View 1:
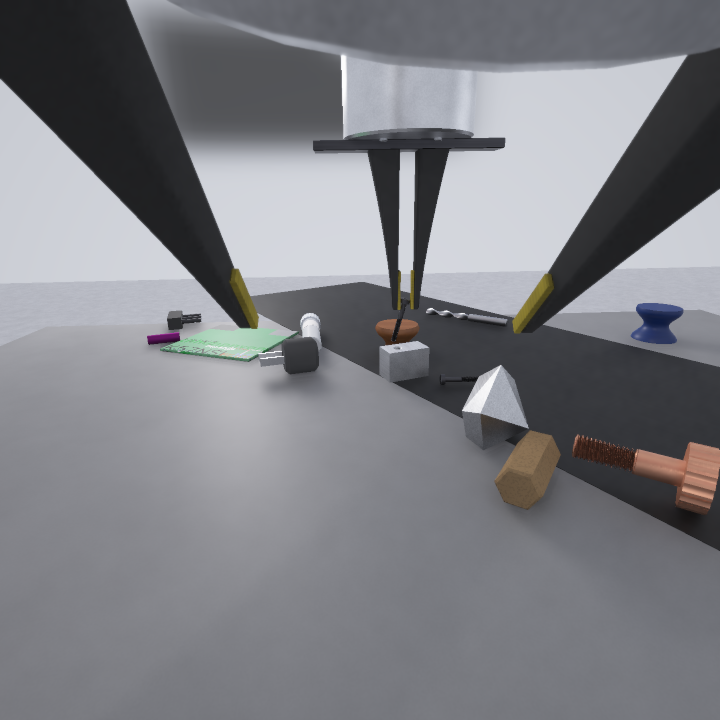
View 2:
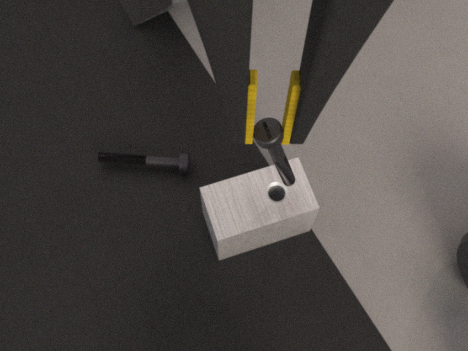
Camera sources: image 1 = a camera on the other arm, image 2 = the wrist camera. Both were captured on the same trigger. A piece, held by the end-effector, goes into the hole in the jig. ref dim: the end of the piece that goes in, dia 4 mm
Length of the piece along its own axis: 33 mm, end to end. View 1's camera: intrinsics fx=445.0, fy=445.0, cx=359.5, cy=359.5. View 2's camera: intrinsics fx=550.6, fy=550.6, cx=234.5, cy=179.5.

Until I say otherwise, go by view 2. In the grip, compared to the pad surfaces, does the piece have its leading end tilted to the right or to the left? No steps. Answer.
right

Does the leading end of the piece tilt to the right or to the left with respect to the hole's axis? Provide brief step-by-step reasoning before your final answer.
Leading end at (289, 180)
30 mm back along its center line: (269, 135)
If it were straight, that would be at (300, 134)
The difference has a component of 30.5 px to the left
At about 3.92 px/mm, that's 30.5 / 3.92 = 7.8 mm
Its back end leans asin(7.8 / 30) = 15° that way, so its leading end points to the right
=> right

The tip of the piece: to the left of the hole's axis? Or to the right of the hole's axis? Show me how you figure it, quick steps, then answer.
Leading end at (289, 180), hole at (276, 192)
Gap along the axis ≈ 6.3 mm
Pushed straight in, it lands at (287, 188)
Its miss has a component of 9.2 px to the right
Scale that way ≈ 3.19 px/mm
Offset = 9.2 / 3.19 = 2.9 mm
=> right

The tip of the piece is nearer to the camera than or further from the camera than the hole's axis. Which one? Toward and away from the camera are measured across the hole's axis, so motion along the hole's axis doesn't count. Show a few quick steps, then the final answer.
View 2: leading end at (289, 180), hole at (276, 192)
View 1: leading end at (393, 340), hole at (397, 348)
Let g be the gap along the axis, d the offset away from view 2's camera, and s the offset to the right in view 2
s ≈ 2.9 mm
In view 2 it looks 4.3 mm out along the axis: 0.38 g + 0.93 d - 0.02 s = 4.3
In view 1 it looks 5.4 mm out along the axis: 0.95 g - 0.31 d + 0.03 s = 5.4
Solving: g = 6.3 mm, d = 2.1 mm
=> further
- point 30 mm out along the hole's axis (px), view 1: (397, 309)
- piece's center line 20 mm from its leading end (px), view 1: (400, 315)
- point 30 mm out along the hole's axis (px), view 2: (285, 150)
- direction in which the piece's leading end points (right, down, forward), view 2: [0.26, 0.39, 0.89]
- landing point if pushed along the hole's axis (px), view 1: (393, 348)

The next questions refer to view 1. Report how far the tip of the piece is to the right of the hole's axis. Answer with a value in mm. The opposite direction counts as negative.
-3.1

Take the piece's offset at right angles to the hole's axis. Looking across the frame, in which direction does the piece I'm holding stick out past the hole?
To the left.

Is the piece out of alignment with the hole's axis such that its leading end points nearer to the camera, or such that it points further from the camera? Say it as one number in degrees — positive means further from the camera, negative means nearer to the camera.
-1

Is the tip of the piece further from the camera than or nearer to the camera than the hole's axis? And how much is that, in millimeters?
1.8 mm nearer

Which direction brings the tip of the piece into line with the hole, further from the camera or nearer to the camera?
further
